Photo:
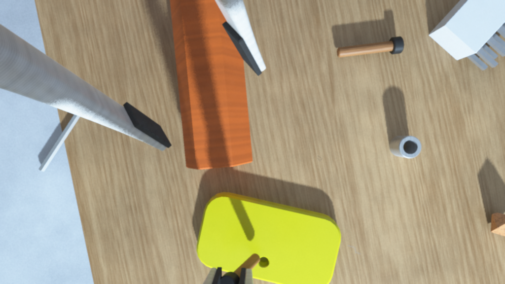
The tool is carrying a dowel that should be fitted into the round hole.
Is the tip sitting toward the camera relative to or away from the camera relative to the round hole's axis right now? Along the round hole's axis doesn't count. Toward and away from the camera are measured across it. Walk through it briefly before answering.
Tip at [255, 257], round hole at [263, 262]
Gap along the axis ≈ 5.3 mm
Pushed straight in, it lands at [256, 254]
Its miss has a component of 7.3 px toward the camera
Scale that way ≈ 1.72 px/mm
Offset = 7.3 / 1.72 = 4.2 mm
So: toward

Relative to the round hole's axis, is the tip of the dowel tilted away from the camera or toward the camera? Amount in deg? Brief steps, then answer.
Tip at [255, 257]
30 mm back along its center line: [232, 280]
If it were straight, that would be at [254, 282]
The difference has a component of 1.4 px away from the camera
At about 2.1 px/mm, that's 1.4 / 2.1 = 0.7 mm
Its tail end leans asin(0.7 / 30) = 1° that way, so its tip points toward the camera
So: 1 degree toward

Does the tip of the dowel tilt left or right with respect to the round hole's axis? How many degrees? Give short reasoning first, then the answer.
Tip at [255, 257]
30 mm back along its center line: [232, 280]
If it were straight, that would be at [254, 282]
The difference has a component of 21.9 px left
At about 2.13 px/mm, that's 21.9 / 2.13 = 10.3 mm
Its tail end leans asin(10.3 / 30) = 20° that way, so its tip points right
So: 20 degrees right
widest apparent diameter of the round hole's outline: 10 px
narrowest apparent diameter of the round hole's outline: 10 px
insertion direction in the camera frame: [0.04, -0.03, 1.00]
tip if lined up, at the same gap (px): [263, 265]
